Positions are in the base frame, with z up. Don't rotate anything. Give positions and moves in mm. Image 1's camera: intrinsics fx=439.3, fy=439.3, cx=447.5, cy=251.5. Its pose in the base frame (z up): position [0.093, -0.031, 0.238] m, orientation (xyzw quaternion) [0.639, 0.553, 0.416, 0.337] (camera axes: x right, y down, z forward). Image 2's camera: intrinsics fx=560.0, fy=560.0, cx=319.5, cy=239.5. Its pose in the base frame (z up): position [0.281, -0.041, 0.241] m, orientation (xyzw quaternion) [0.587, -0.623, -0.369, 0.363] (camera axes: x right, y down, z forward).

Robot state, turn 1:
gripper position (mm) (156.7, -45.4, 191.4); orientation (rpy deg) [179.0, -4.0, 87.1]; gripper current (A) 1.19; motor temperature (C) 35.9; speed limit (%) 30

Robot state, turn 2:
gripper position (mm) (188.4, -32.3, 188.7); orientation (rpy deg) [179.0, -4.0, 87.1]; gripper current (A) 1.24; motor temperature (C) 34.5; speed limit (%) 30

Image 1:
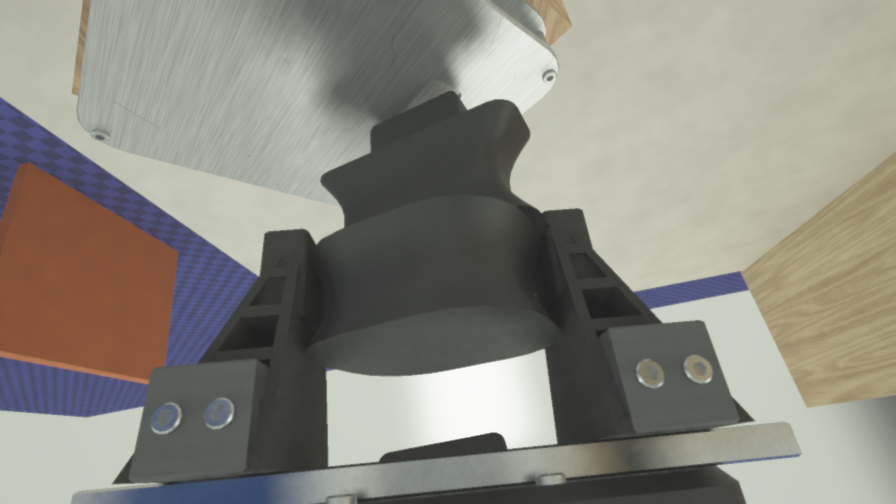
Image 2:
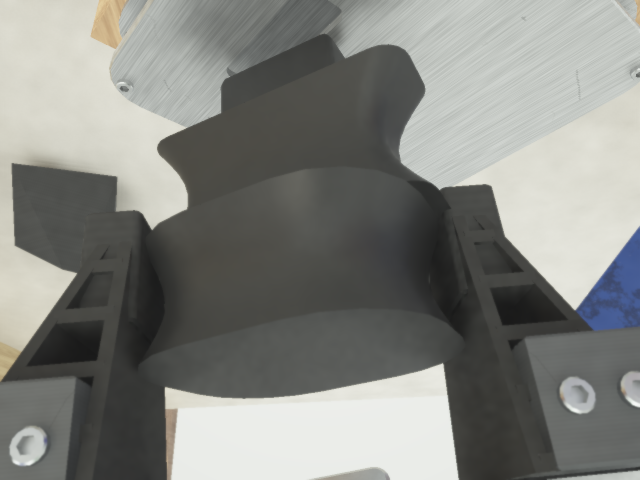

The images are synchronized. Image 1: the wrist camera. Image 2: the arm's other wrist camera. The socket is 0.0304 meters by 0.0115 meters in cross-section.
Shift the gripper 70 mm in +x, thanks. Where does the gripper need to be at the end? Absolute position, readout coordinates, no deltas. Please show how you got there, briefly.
Now at (188.4, -32.3, 188.7)
Move by (70.0, 0.0, 0.0)
x: 188.4 + 70.0 = 258.4
y: -32.3 + 0.0 = -32.3
z: 188.7 + 0.0 = 188.7
So: (258.4, -32.3, 188.7)

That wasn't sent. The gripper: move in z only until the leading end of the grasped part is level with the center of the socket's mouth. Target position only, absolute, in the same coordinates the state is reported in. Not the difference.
(188.4, -32.3, 185.6)
